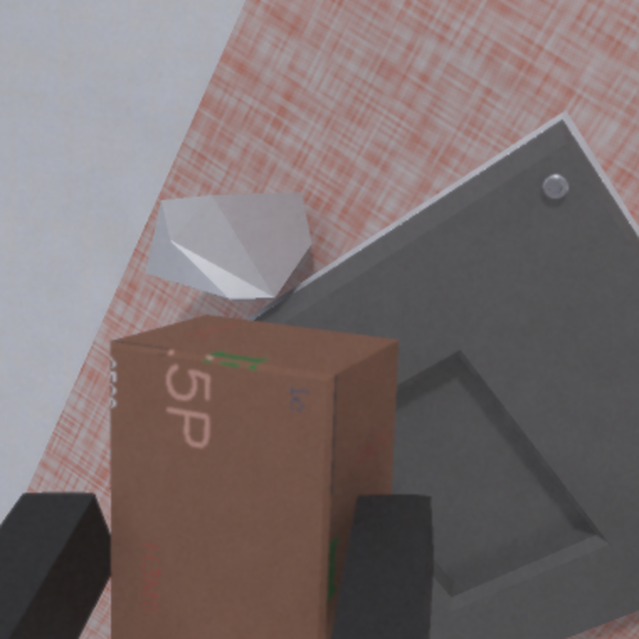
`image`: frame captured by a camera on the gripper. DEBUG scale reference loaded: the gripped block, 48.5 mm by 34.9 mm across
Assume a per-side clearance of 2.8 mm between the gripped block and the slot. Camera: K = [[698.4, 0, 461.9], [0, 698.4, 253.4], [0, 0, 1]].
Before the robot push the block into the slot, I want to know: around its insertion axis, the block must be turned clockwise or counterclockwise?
Counterclockwise
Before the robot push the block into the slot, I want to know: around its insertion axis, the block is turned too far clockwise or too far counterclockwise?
Too far clockwise
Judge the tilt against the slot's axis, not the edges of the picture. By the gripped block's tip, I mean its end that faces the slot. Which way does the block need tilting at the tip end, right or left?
Left
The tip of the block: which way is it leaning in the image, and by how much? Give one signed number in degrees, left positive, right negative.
-15°
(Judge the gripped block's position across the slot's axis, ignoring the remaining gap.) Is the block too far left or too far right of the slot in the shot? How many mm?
Left, 30.0 mm
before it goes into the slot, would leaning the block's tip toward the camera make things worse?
no
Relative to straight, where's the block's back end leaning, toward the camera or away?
It's leaning toward the camera.
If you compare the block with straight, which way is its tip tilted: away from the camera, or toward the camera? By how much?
Away from the camera, 13 degrees
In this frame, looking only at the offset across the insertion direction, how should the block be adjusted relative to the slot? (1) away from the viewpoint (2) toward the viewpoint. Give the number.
1
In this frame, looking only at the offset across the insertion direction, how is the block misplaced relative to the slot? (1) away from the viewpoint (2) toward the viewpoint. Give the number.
2
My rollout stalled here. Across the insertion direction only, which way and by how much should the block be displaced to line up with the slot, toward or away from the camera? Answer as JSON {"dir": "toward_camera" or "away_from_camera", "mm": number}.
{"dir": "away_from_camera", "mm": 23.4}
